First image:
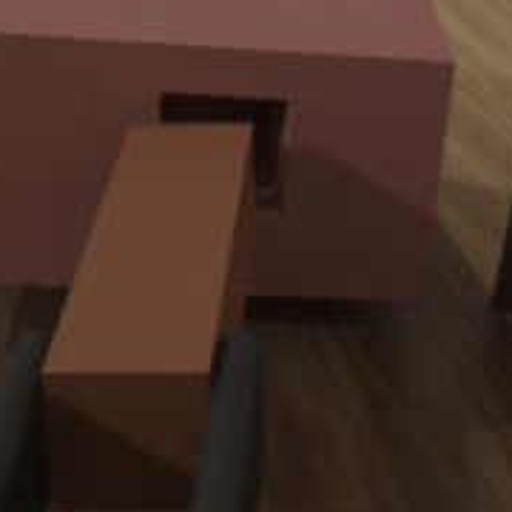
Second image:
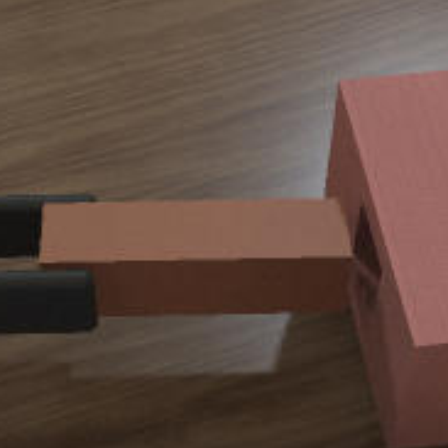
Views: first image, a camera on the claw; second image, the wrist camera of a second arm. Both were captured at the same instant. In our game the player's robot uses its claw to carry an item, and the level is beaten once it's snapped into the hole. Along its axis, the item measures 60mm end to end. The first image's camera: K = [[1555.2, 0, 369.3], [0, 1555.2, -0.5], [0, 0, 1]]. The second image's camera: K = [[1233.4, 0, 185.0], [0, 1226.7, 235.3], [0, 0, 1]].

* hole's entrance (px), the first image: [221, 155]
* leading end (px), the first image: [193, 178]
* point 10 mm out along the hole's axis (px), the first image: [222, 188]
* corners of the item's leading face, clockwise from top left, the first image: [130, 123], [252, 123], [255, 232], [136, 232]
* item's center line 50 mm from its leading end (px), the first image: [143, 384]
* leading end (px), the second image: [343, 254]
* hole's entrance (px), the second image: [366, 261]
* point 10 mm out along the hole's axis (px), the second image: [317, 266]
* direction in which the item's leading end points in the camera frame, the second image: [1.00, -0.02, 0.02]
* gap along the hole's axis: 3.7 mm
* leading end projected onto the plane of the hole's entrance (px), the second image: [361, 253]
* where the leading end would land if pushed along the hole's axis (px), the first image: [193, 166]

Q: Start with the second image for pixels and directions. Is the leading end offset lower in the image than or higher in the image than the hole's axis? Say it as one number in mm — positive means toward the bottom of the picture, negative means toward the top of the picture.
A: -1.8

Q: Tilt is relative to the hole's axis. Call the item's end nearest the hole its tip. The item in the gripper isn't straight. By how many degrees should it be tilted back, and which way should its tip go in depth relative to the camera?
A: 3°, tip away from the camera

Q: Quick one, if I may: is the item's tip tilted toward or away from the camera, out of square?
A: Toward

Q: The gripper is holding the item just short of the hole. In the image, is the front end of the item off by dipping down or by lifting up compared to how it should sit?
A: down

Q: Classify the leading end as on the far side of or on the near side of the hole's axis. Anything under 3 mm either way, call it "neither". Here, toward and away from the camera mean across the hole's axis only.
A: far side

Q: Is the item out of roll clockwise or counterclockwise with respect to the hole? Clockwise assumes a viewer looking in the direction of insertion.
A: counterclockwise

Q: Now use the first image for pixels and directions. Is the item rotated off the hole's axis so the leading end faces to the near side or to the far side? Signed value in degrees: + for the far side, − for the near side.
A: 1
